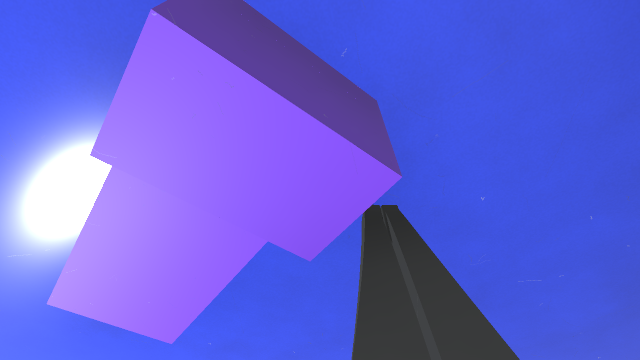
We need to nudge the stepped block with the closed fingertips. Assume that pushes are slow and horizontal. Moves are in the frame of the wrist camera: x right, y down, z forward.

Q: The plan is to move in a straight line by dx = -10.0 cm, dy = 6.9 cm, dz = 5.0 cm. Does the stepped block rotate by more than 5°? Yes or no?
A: No

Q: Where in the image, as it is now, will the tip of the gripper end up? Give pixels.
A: (159, 344)
